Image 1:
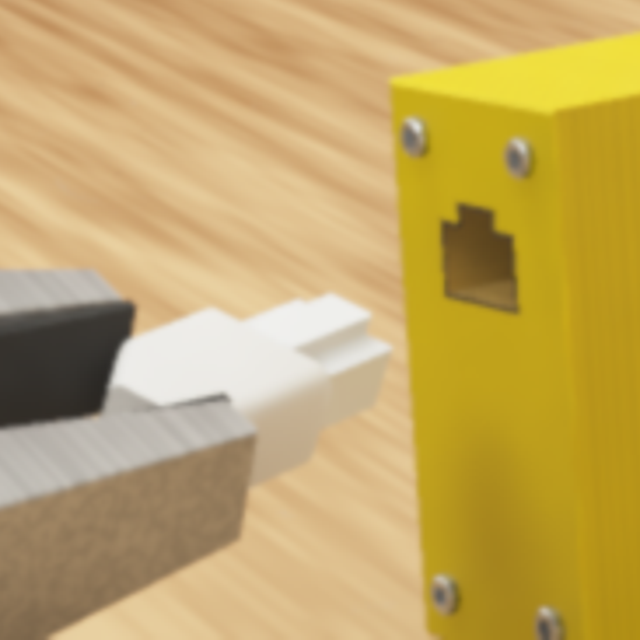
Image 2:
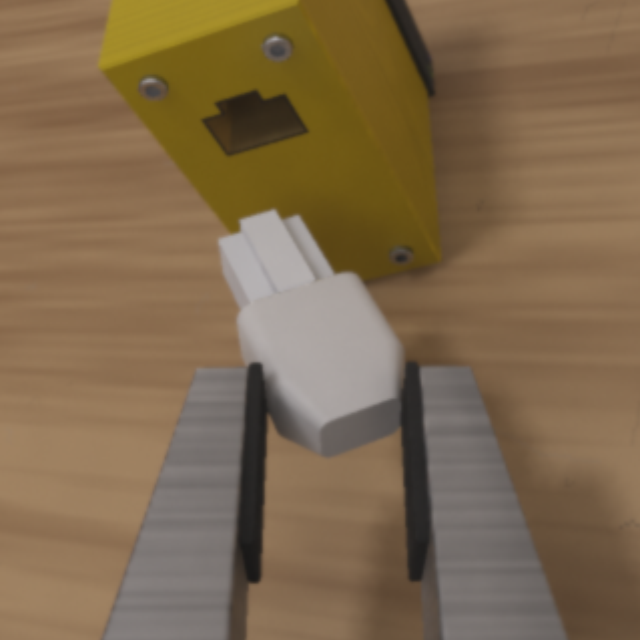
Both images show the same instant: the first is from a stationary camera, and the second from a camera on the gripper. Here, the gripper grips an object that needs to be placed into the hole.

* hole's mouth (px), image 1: [479, 266]
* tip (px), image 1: [338, 352]
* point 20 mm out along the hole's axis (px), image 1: [314, 301]
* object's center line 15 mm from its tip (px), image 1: [257, 386]
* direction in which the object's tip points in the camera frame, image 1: [0.44, -0.13, 0.89]
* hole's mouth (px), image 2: [255, 125]
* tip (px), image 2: [260, 243]
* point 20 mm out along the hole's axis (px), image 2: [248, 234]
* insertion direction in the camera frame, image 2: [-0.01, -0.78, 0.62]
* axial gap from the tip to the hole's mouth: 16.8 mm
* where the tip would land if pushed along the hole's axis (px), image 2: [265, 154]
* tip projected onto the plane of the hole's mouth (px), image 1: [475, 322]

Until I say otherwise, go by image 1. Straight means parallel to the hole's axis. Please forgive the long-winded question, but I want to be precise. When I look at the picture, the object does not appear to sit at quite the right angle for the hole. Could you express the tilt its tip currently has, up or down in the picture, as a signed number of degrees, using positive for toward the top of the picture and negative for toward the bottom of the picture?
+6°

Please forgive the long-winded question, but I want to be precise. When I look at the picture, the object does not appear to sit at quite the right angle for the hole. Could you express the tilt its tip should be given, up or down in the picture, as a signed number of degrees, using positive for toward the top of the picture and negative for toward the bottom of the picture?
-6°

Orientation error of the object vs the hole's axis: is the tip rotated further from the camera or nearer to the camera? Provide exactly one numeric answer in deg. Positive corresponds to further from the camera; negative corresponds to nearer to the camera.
24

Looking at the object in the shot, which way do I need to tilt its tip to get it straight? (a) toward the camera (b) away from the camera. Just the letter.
a

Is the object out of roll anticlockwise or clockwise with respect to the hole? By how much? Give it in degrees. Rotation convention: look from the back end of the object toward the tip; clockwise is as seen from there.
clockwise, 22°

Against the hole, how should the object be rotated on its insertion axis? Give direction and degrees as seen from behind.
Anticlockwise 22°

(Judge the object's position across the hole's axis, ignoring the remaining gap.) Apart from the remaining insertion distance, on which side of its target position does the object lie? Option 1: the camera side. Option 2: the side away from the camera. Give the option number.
2

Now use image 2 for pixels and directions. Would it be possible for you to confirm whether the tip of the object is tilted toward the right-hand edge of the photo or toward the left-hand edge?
It is tilted toward the left-hand edge.

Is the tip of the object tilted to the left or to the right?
The tip is tilted to the left.
